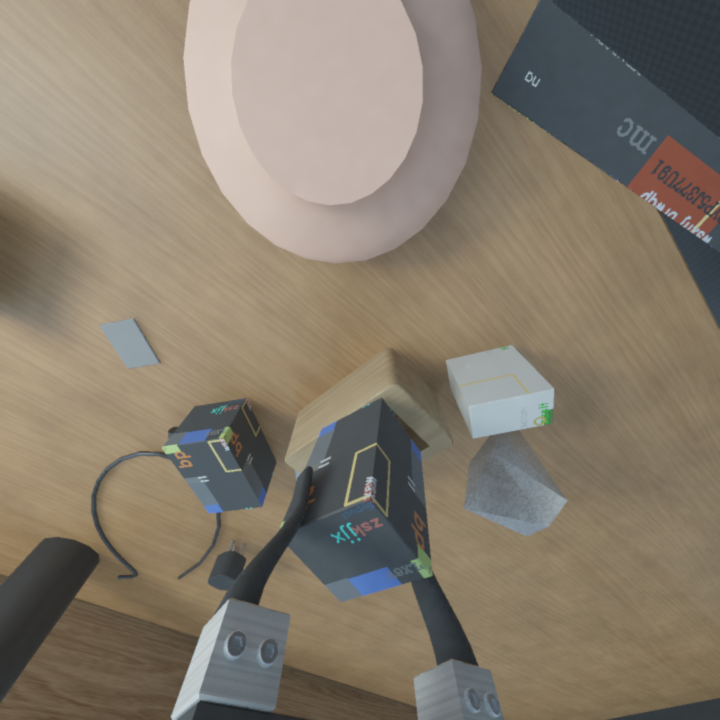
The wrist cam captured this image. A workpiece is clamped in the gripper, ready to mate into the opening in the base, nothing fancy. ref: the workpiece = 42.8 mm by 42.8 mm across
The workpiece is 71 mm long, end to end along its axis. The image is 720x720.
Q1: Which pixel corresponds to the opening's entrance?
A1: (380, 443)

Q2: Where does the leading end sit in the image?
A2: (371, 440)

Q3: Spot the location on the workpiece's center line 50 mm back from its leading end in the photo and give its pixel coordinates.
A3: (360, 509)

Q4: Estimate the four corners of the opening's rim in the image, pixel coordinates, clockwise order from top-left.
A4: (330, 440), (385, 403), (430, 446), (375, 477)

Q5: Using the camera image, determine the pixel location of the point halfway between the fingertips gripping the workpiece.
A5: (359, 494)

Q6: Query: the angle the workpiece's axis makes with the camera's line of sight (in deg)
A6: 37°

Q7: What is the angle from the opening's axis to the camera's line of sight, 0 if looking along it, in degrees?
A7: 45°

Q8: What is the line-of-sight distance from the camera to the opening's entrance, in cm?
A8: 19.2 cm

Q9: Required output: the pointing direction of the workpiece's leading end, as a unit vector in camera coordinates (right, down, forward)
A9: [0.13, -0.37, 0.92]

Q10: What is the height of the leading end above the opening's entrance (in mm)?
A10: 4.3 mm

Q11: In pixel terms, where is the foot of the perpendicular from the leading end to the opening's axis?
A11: (380, 448)

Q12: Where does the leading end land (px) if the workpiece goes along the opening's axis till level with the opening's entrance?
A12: (370, 434)

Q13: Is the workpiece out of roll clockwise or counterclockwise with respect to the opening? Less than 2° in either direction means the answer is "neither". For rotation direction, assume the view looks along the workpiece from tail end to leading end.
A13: Clockwise

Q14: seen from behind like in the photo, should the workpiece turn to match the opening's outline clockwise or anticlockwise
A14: anticlockwise

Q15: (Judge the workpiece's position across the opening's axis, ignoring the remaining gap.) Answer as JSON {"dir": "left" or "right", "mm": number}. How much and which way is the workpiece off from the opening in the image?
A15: {"dir": "left", "mm": 5.6}

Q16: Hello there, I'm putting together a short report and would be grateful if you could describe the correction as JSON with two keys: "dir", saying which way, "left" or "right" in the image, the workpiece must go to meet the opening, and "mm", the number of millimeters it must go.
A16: {"dir": "right", "mm": 5.6}

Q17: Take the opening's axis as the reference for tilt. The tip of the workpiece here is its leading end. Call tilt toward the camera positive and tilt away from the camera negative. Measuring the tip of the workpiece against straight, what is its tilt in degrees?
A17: -8°

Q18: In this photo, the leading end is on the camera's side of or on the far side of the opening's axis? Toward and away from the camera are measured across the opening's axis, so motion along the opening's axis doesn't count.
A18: Camera's side

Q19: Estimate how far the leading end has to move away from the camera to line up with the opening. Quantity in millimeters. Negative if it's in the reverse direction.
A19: 7.5

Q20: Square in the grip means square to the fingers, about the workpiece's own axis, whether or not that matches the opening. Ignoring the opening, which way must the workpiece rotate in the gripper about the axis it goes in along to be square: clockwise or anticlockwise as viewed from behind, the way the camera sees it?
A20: anticlockwise

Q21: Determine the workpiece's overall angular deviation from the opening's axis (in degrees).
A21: 10°
